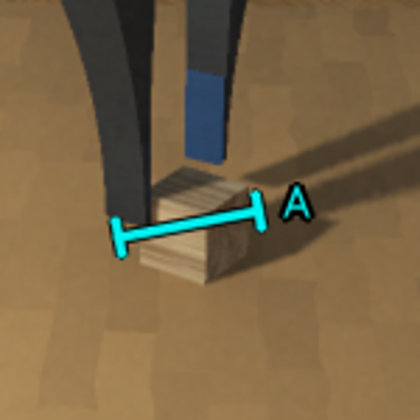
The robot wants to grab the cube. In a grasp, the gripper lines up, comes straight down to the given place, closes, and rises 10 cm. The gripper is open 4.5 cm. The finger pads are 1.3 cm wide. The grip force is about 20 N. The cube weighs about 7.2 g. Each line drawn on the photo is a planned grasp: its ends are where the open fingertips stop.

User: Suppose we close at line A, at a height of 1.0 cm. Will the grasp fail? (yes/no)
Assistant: no
